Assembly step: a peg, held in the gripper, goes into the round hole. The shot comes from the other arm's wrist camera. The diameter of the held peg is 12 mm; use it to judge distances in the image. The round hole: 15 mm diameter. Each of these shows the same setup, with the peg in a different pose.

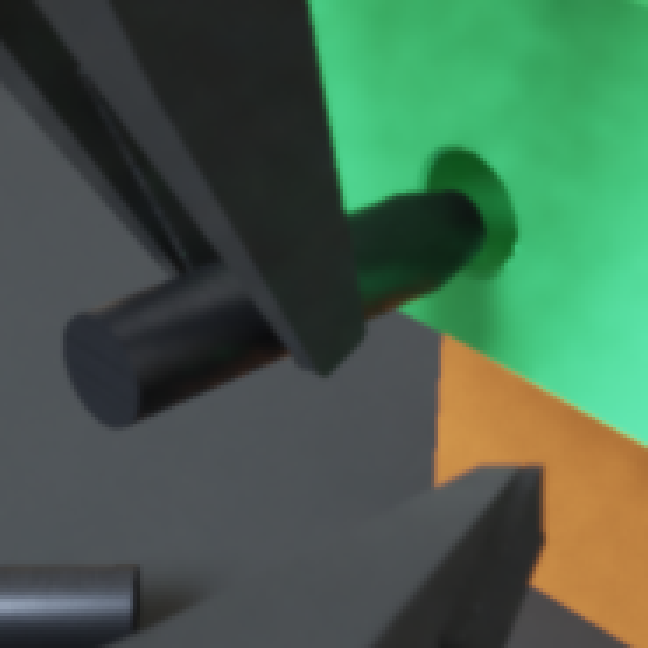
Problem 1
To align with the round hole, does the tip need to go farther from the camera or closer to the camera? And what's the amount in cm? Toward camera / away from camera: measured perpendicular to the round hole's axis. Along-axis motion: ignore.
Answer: Closer, 0.15 cm
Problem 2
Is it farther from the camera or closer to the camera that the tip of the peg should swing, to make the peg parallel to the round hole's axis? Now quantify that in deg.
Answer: 0 degrees
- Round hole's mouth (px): (466, 213)
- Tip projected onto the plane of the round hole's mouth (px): (461, 223)

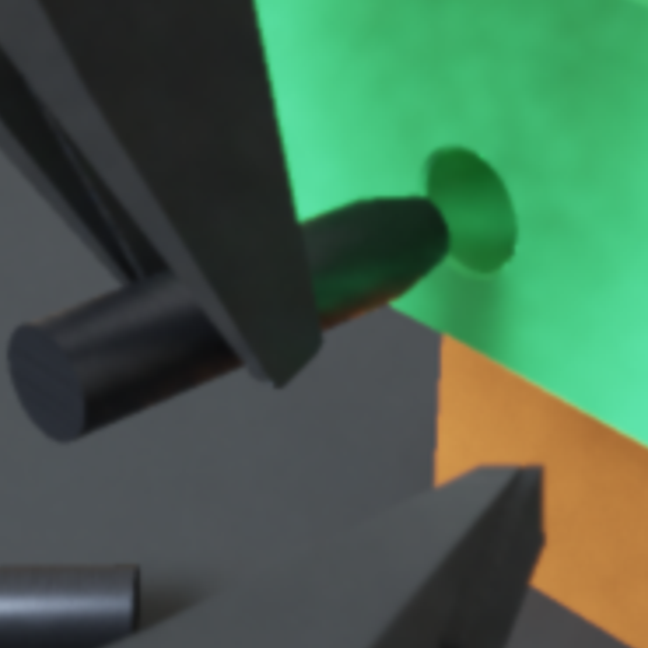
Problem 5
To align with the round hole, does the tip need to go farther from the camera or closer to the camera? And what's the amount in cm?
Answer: 0.00 cm
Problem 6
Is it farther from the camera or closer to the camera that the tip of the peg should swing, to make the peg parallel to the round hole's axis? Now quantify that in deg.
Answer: 0 degrees
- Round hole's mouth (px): (466, 213)
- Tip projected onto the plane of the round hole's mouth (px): (466, 213)

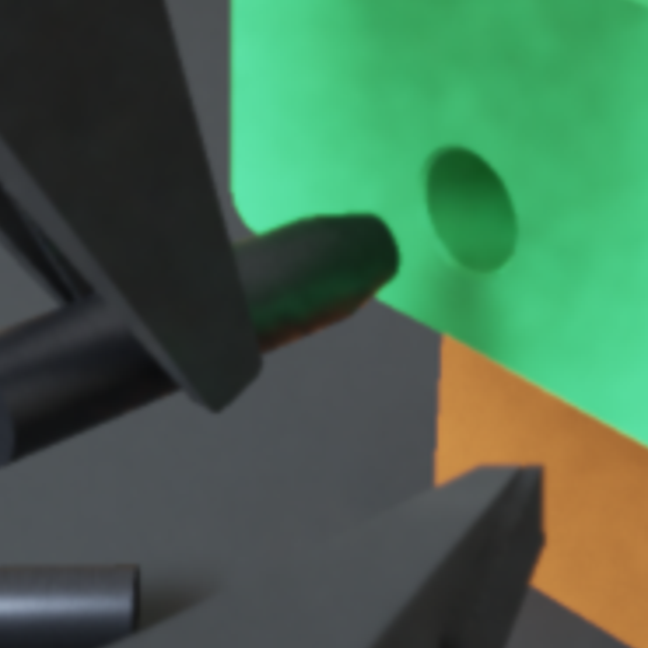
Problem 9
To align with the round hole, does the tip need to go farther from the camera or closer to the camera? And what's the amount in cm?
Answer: Closer, 0.03 cm
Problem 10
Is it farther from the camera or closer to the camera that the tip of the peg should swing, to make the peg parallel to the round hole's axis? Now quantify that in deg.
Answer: 0 degrees
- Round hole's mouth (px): (466, 213)
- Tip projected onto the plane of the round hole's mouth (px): (463, 211)

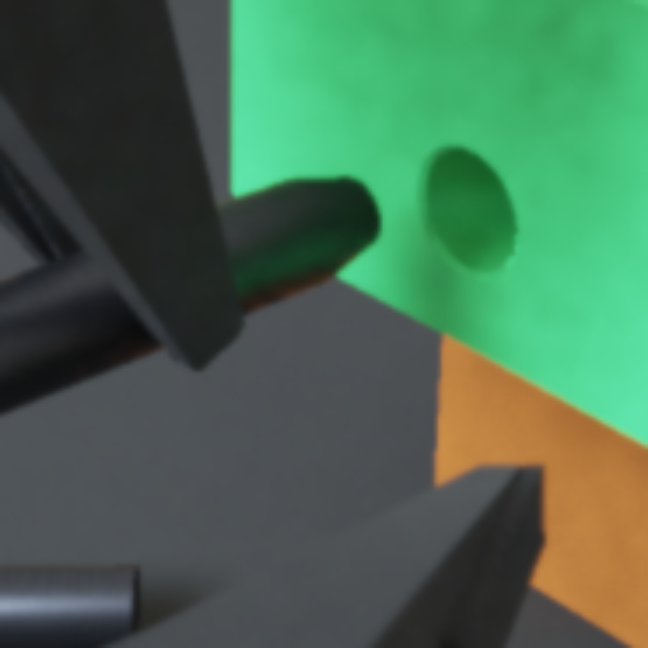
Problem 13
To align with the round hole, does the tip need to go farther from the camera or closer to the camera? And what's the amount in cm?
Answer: Closer, 0.16 cm
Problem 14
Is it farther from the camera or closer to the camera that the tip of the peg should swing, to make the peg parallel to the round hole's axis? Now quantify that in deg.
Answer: 0 degrees
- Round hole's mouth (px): (466, 213)
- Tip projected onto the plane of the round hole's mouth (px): (442, 178)

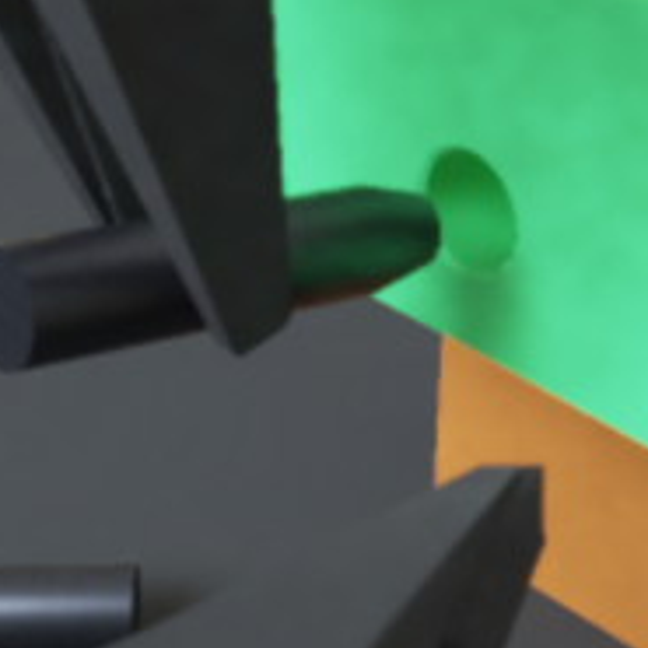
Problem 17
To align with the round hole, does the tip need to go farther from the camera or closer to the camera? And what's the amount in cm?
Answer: Farther, 0.44 cm
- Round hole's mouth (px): (466, 213)
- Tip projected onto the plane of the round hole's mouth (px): (488, 200)

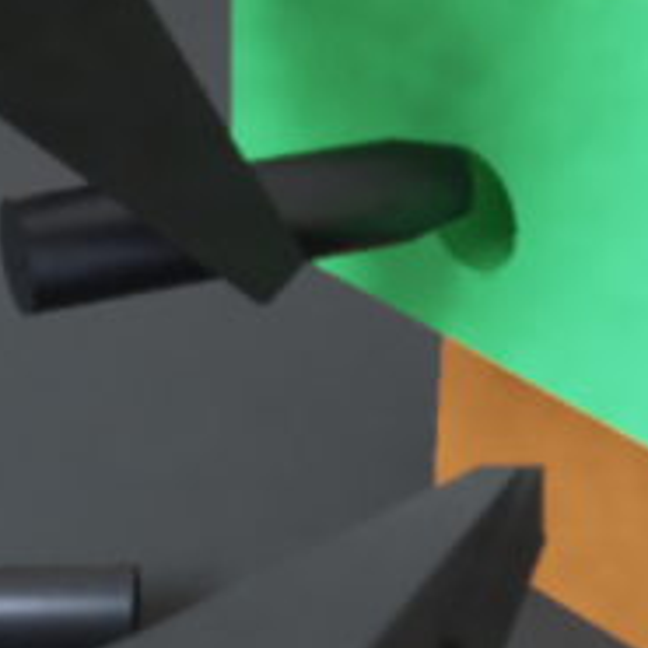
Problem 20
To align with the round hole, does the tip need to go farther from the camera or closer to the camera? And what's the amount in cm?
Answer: Farther, 0.31 cm
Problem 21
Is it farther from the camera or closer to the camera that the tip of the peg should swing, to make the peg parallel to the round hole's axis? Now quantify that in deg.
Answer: Farther, 15 degrees
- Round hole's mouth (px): (466, 213)
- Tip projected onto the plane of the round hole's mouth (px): (470, 175)

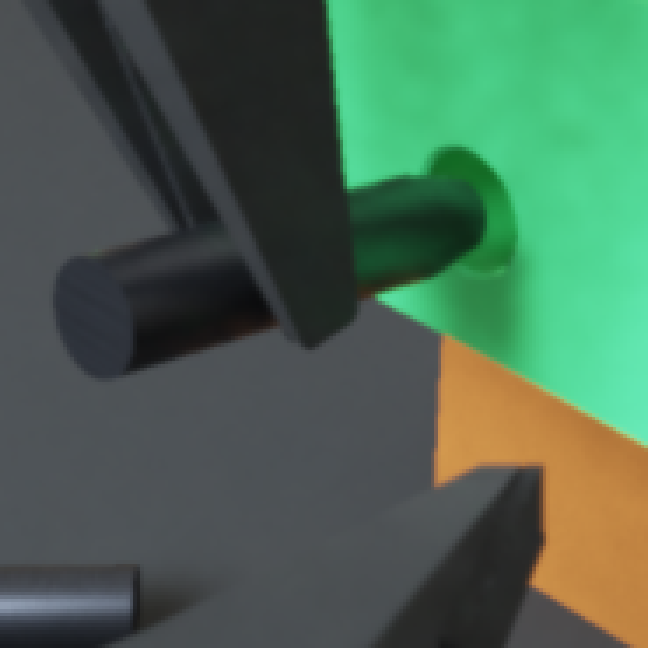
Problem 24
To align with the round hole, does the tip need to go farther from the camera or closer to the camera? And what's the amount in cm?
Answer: Farther, 0.32 cm
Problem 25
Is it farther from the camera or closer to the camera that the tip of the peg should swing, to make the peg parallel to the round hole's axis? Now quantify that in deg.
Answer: Closer, 4 degrees
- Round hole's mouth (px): (466, 213)
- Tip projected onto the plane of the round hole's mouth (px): (482, 205)

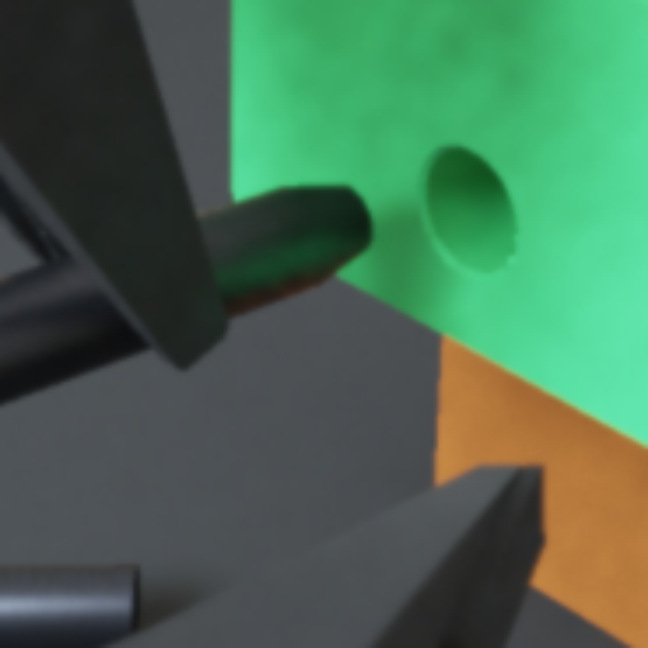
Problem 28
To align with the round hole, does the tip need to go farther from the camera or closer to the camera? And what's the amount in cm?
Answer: Closer, 0.85 cm
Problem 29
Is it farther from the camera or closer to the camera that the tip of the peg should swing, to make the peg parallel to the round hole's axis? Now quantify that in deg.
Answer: Farther, 3 degrees
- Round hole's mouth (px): (466, 213)
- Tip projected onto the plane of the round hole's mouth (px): (409, 196)
